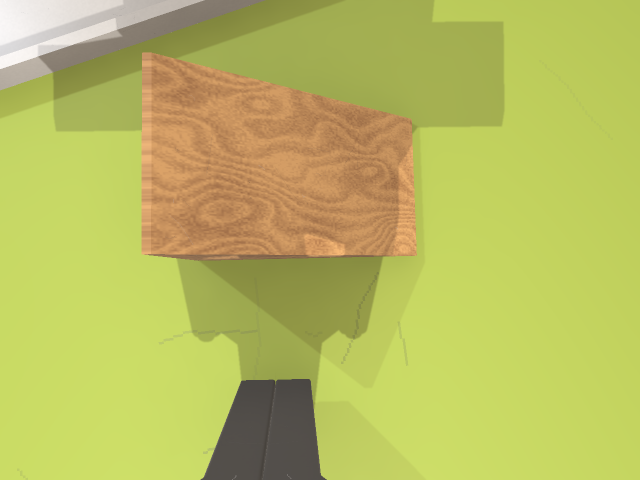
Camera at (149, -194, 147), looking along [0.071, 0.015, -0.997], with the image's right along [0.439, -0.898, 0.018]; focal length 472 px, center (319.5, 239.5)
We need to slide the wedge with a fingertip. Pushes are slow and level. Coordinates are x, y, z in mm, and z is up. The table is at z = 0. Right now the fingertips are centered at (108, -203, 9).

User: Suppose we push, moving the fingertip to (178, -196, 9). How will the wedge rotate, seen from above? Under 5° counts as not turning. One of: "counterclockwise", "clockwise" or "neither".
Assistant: counterclockwise

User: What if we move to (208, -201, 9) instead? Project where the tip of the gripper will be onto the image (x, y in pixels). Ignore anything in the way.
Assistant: (417, 108)
